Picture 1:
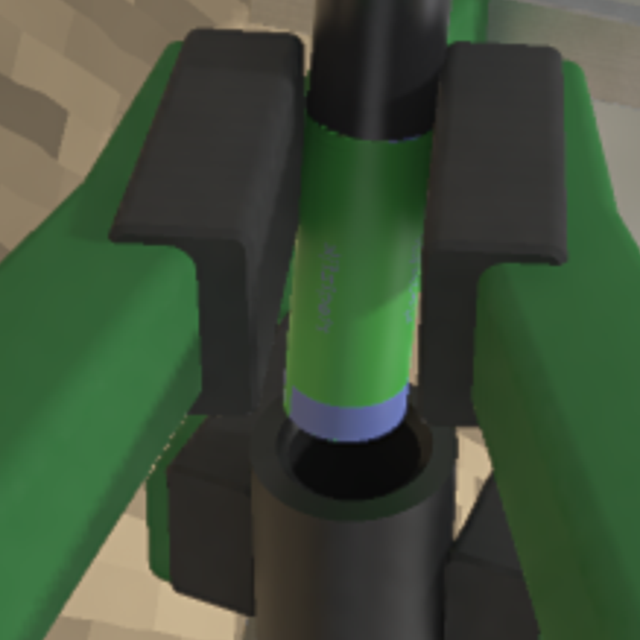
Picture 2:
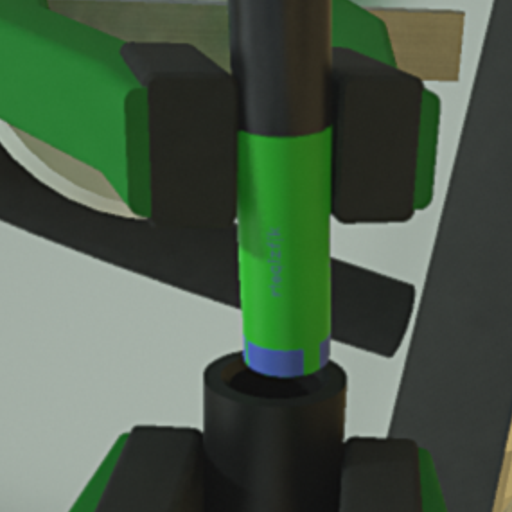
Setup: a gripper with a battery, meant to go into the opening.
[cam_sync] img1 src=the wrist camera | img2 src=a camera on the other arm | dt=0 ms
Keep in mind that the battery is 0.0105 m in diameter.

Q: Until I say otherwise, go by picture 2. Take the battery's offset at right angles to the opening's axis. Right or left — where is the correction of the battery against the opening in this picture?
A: Left

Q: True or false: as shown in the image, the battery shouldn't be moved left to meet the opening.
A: False

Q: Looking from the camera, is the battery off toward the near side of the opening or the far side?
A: Near side

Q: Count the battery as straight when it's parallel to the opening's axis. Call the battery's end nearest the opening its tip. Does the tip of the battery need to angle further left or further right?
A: Further left

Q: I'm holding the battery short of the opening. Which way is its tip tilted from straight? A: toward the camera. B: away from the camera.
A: B

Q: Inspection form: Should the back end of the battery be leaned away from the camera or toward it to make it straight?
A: The back end should be leaned 6° away from the camera.
